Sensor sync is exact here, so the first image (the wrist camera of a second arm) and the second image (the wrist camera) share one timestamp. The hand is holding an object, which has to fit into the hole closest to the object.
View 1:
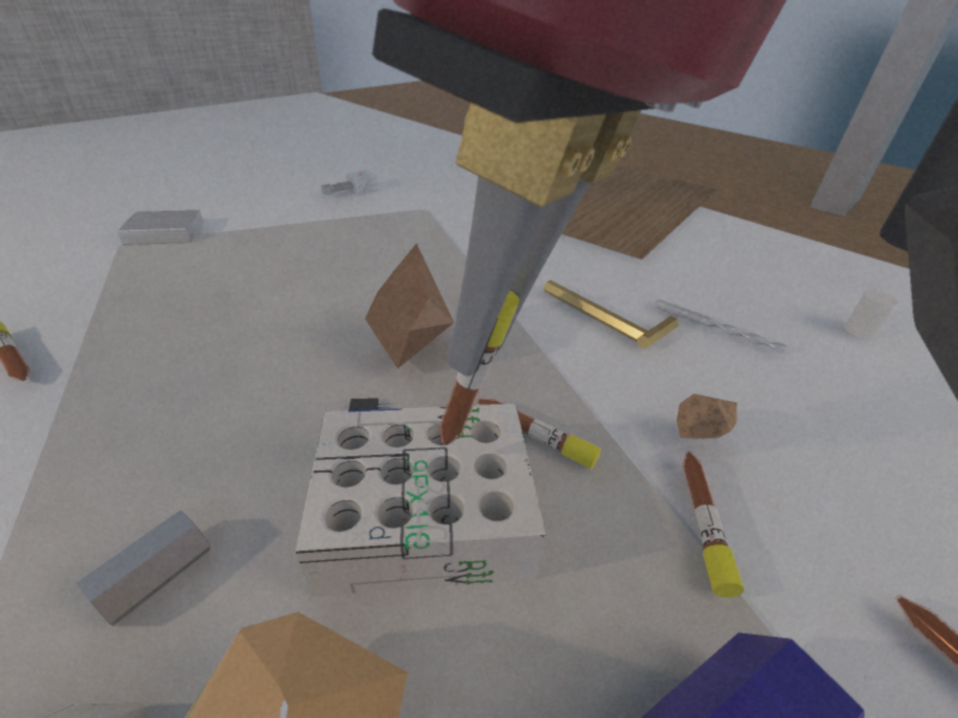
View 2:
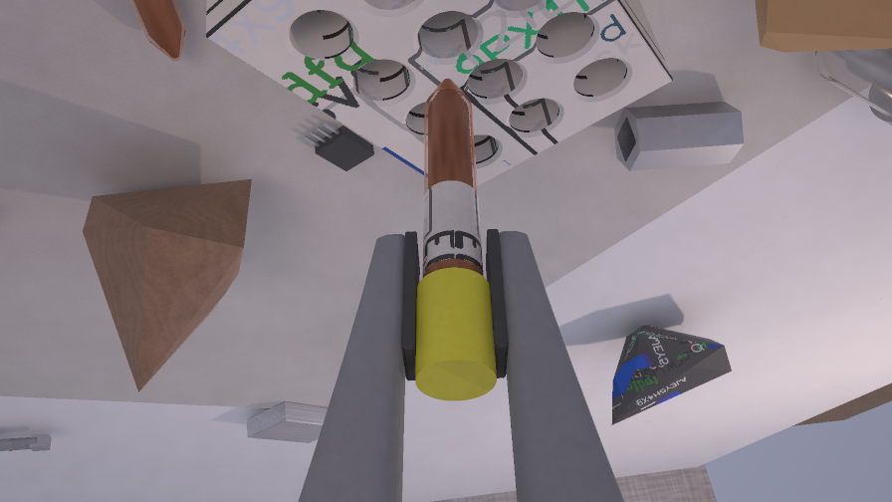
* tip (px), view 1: x=445, y=443
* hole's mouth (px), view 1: x=444, y=466
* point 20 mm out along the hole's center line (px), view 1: x=444, y=428
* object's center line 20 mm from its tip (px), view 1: x=460, y=403
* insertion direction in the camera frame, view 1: [-0.04, 0.78, 0.62]
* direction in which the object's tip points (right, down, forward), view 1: [-0.29, 0.76, 0.59]
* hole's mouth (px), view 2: x=448, y=38
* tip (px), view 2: x=447, y=83
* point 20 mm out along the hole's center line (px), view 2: x=466, y=120
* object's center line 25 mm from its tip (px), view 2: x=450, y=176
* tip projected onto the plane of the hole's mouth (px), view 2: x=439, y=42
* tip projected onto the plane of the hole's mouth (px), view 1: x=445, y=462
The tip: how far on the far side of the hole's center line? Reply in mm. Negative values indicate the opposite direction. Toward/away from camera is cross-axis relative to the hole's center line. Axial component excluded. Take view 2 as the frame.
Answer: 0
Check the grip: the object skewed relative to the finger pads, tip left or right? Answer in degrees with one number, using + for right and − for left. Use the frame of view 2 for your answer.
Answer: 0.0
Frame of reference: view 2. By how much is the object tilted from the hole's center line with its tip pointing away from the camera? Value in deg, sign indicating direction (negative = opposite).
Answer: 13.2
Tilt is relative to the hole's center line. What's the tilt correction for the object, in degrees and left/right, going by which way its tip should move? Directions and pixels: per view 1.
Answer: 14.4° right
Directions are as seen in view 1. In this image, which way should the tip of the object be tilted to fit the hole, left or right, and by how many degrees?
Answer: Right, 14.4 degrees
